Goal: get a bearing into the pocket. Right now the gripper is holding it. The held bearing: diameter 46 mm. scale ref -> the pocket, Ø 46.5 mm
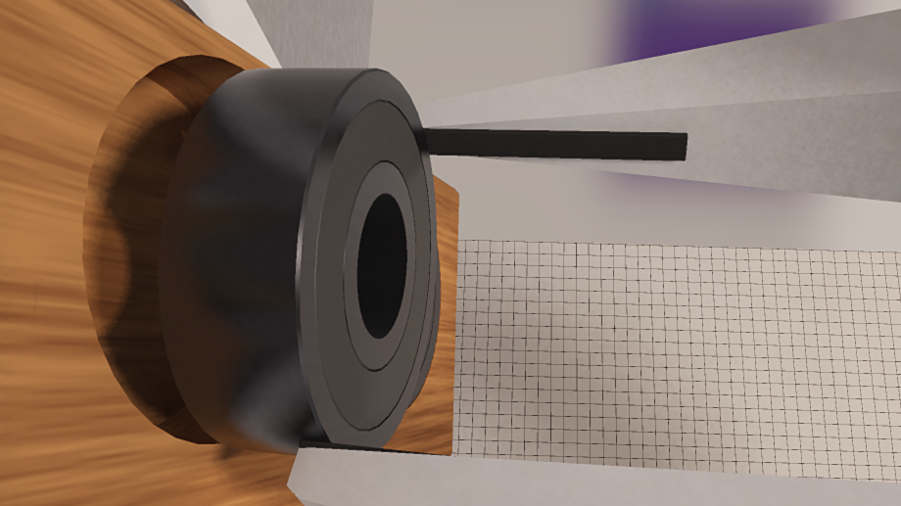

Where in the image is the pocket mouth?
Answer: (230, 250)
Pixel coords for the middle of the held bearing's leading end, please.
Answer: (273, 260)
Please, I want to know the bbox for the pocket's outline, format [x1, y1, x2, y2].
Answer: [82, 54, 323, 444]
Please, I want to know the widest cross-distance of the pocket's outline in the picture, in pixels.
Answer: 389
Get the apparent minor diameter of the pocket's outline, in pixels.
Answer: 240
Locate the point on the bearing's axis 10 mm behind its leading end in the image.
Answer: (349, 264)
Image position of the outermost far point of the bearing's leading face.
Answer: (345, 256)
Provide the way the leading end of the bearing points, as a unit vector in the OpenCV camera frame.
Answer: [-0.98, -0.05, 0.21]
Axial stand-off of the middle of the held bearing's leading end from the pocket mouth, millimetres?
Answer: 4.4 mm
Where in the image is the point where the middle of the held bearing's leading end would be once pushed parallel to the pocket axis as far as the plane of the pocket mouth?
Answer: (242, 260)
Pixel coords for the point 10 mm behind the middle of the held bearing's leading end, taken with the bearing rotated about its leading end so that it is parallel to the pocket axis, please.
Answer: (346, 258)
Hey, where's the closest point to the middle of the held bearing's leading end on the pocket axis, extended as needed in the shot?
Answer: (262, 250)
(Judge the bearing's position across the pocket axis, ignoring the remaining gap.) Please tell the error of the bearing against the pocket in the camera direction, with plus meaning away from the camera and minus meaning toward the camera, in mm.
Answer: +2.5 mm
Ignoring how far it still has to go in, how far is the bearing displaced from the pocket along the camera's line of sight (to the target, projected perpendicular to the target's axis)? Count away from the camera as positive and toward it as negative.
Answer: +2.5 mm
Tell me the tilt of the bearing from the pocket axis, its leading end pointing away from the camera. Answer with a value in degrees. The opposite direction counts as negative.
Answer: -4
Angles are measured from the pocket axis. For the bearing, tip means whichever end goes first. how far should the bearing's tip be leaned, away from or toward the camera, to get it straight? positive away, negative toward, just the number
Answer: +4°
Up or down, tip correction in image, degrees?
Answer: Down 4°
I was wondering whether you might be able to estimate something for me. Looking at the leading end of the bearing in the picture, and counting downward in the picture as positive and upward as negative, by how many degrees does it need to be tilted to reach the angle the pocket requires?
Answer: +4°
